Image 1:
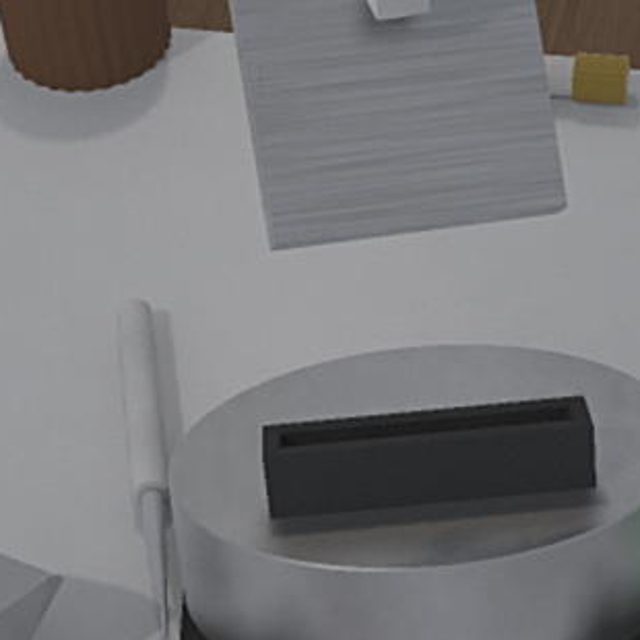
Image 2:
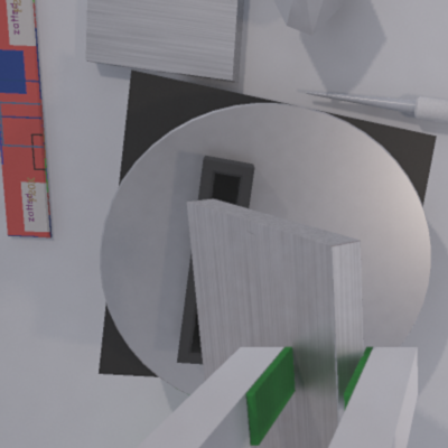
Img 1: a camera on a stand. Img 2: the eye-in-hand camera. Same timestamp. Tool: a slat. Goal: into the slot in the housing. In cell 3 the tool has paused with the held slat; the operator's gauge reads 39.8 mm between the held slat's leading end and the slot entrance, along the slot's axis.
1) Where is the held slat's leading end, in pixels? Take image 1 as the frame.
(420, 229)

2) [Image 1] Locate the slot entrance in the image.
(426, 424)

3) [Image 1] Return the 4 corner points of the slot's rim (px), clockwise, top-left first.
(280, 430), (568, 403), (573, 418), (280, 446)

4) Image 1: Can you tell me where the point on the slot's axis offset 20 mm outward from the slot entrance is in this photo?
(418, 329)

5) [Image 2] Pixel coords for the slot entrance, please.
(215, 266)

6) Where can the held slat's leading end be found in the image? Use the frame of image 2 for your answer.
(210, 310)

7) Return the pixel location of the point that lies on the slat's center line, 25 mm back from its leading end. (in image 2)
(261, 337)

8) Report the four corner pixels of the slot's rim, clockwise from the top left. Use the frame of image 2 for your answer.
(214, 173), (240, 177), (215, 355), (190, 353)

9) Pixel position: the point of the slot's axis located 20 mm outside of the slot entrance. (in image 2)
(213, 283)

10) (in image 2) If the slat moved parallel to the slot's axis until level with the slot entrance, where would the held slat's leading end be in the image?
(214, 273)

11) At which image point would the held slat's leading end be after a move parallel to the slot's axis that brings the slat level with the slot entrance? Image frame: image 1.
(436, 423)

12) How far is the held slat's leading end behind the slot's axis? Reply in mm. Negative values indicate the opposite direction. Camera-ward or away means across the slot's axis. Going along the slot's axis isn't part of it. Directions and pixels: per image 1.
0.2

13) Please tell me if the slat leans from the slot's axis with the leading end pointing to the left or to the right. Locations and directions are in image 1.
Right

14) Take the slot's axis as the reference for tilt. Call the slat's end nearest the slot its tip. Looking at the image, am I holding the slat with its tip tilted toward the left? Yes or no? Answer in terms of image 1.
No

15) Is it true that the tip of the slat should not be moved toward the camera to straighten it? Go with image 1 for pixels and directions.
Yes

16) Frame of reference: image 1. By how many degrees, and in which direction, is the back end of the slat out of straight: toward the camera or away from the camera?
26.6°, away from the camera

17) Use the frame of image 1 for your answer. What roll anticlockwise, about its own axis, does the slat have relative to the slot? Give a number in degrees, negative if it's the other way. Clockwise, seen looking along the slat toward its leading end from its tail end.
12.2

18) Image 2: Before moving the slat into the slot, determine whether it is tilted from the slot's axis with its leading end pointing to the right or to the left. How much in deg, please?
26.9° left

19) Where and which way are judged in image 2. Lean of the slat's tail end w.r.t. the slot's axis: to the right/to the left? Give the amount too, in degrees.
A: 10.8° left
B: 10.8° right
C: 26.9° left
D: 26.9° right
D
